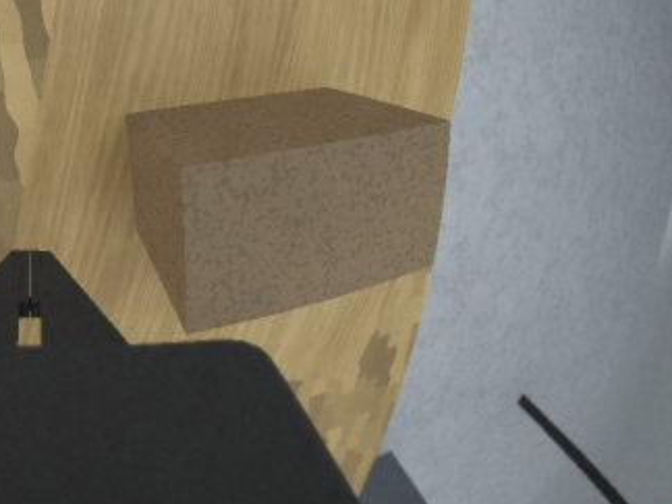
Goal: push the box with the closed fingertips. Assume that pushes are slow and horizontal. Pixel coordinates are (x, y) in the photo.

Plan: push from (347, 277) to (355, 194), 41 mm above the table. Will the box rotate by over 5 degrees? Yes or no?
Yes
